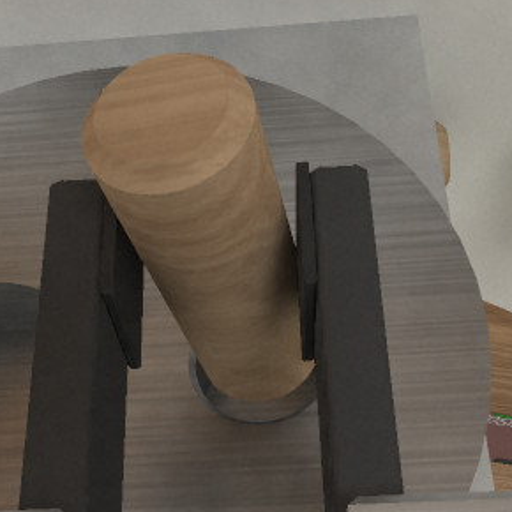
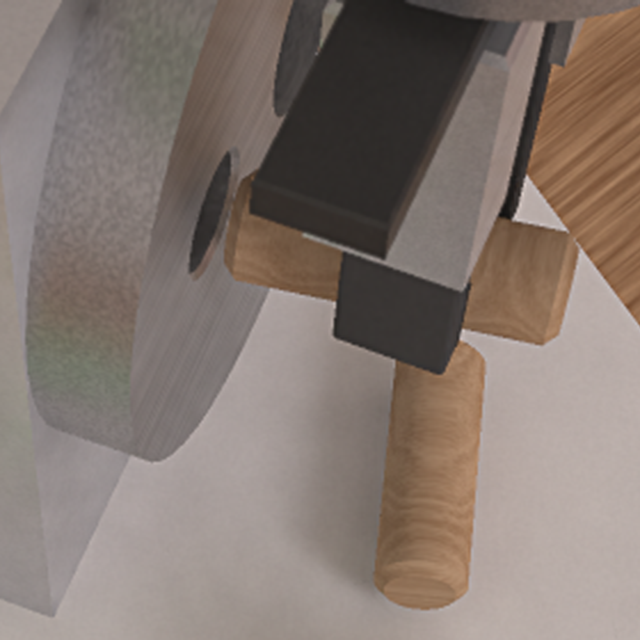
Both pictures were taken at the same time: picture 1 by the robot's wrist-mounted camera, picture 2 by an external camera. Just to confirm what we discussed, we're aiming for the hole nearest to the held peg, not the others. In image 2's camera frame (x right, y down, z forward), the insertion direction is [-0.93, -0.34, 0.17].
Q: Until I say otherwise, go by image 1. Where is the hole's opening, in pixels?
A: (259, 359)

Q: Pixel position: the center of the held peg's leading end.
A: (262, 352)

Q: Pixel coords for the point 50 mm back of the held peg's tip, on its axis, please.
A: (163, 113)

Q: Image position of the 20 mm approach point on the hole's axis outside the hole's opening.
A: (249, 288)

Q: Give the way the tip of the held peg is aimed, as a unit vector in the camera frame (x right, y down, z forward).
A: [0.20, 0.45, 0.87]

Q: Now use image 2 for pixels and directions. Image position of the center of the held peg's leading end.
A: (234, 221)

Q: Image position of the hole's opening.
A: (214, 214)

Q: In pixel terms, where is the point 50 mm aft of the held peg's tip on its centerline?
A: (562, 290)

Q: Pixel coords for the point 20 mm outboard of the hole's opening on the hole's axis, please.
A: (338, 254)

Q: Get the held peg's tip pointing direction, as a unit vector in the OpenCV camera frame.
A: [-0.97, -0.23, 0.12]

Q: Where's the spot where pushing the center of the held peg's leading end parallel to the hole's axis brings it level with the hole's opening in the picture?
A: (212, 214)

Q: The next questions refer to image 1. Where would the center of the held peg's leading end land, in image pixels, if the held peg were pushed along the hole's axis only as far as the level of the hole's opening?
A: (263, 363)

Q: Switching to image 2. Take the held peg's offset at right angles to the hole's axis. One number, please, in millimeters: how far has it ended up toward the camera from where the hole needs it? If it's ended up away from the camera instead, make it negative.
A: +1 mm

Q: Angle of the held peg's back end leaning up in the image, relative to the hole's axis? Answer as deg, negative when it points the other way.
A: 6

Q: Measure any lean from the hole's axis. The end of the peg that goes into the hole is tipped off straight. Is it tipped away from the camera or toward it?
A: toward

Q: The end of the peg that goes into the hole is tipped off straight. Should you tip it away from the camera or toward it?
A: away
